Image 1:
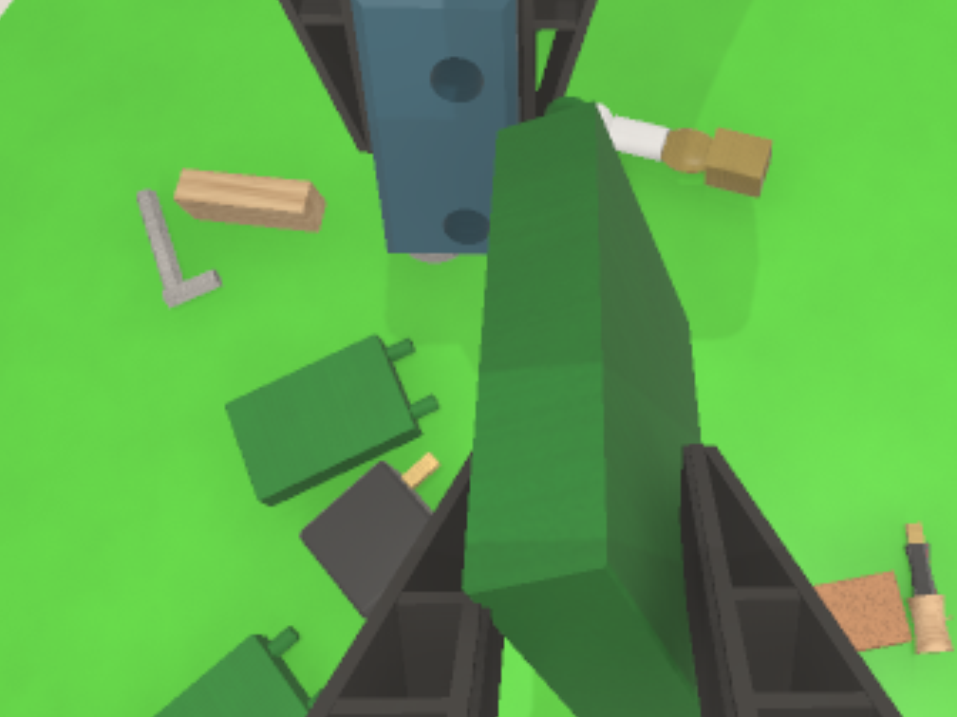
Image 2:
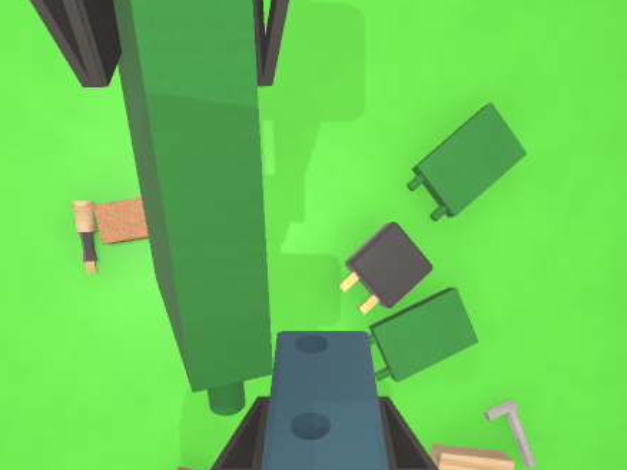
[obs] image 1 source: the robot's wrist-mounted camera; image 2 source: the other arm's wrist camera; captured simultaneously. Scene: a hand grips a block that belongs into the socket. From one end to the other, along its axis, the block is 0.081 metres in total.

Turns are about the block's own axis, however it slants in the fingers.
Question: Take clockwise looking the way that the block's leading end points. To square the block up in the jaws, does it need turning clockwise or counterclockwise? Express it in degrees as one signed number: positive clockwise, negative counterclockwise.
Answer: +20
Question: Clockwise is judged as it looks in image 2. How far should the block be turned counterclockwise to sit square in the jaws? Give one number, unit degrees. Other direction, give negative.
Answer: -20
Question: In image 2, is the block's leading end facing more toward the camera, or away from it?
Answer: away
